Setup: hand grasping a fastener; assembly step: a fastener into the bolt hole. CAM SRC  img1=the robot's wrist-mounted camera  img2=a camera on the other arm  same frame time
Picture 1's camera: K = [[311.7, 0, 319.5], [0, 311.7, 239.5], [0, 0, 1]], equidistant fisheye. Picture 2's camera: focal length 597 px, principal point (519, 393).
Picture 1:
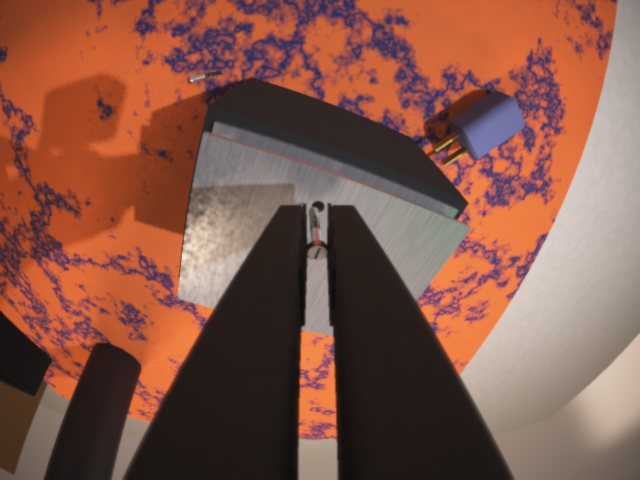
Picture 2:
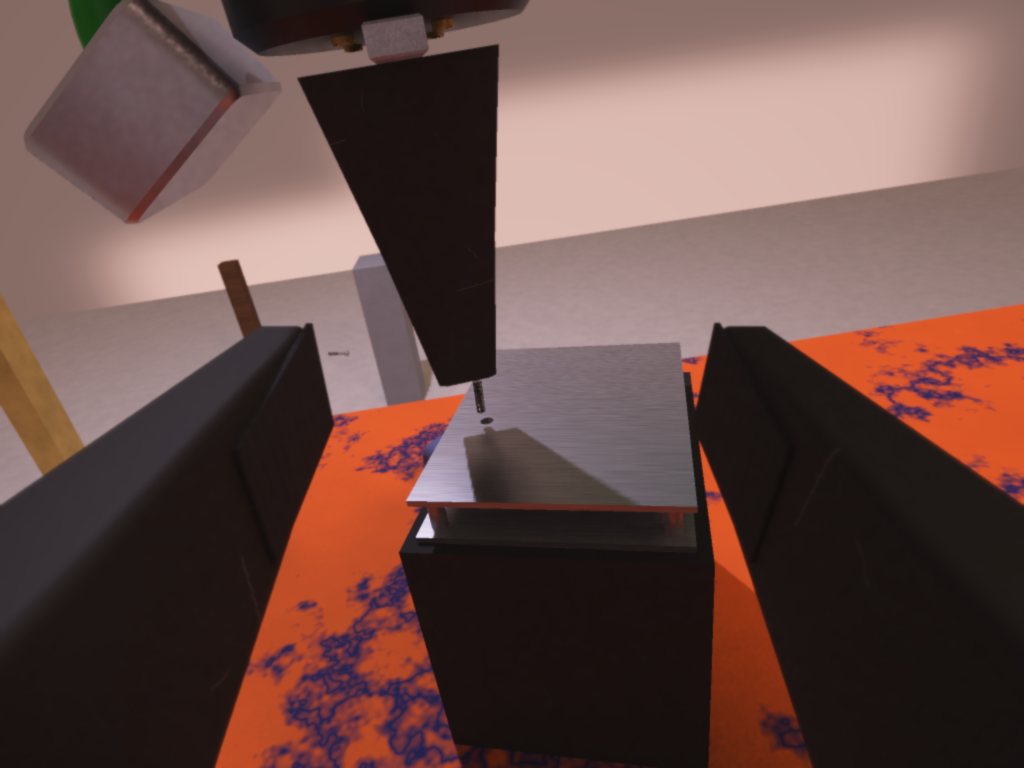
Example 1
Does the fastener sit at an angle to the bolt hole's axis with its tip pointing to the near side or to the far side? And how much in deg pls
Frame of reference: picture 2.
2 deg to the near side
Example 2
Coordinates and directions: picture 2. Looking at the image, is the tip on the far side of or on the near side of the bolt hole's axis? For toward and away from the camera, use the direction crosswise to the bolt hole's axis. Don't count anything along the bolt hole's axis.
Near side
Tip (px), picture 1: (313, 210)
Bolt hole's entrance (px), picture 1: (318, 206)
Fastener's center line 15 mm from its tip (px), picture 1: (316, 240)
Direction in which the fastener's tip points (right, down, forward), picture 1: [-0.07, -0.62, 0.78]
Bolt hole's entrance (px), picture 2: (486, 420)
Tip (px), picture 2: (481, 411)
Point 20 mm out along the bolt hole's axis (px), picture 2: (477, 366)
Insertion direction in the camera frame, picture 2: [0.13, 0.88, 0.46]
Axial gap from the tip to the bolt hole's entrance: 4.7 mm
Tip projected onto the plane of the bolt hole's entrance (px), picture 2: (483, 424)
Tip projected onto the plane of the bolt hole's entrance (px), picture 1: (313, 203)
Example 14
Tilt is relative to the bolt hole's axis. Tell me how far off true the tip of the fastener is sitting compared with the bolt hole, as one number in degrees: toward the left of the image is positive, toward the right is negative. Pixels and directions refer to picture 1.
2°
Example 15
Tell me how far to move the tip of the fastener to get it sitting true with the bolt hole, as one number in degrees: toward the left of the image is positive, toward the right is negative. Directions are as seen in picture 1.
-2°
